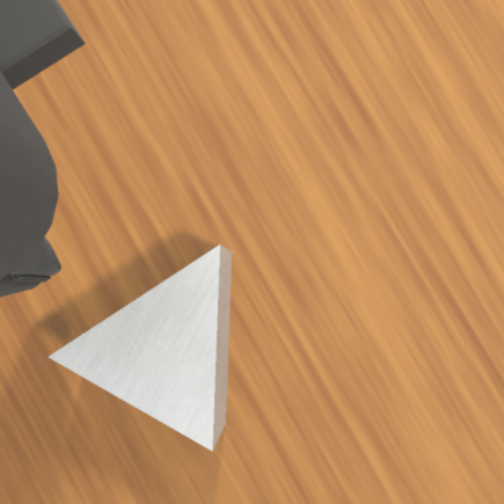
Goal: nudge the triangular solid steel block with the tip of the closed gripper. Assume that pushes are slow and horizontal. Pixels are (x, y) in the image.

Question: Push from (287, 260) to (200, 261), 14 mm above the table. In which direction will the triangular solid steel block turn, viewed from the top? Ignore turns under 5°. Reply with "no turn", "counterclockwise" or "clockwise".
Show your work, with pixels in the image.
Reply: In the image, it goes mostly left.
The center of mass is at (172, 344).
The push's line passes above the center of mass.
Pushing left, above the center of mass, turns it counterclockwise.
Answer: counterclockwise
